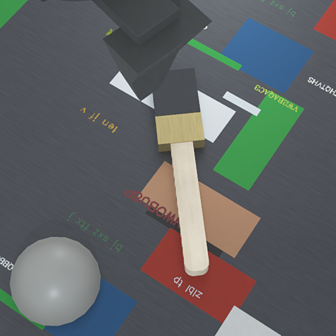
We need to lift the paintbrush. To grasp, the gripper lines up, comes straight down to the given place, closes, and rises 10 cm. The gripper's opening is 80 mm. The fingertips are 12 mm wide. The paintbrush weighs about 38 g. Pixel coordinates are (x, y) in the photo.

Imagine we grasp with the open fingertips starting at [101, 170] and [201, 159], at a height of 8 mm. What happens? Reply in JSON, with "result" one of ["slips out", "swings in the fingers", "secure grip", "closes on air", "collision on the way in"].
{"result": "secure grip"}
